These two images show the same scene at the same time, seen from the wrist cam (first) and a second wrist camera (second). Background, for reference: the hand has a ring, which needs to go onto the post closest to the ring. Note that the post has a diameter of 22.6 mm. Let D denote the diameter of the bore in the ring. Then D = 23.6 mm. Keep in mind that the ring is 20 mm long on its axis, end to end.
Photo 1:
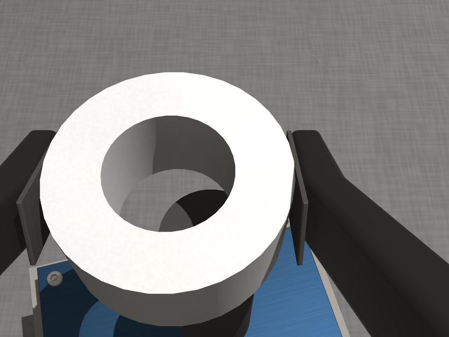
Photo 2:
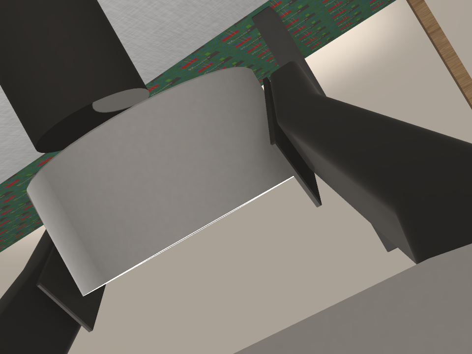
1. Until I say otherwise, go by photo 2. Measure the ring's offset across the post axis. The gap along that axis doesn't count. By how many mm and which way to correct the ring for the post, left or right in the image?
6.6 mm left

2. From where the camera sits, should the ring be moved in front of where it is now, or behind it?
behind
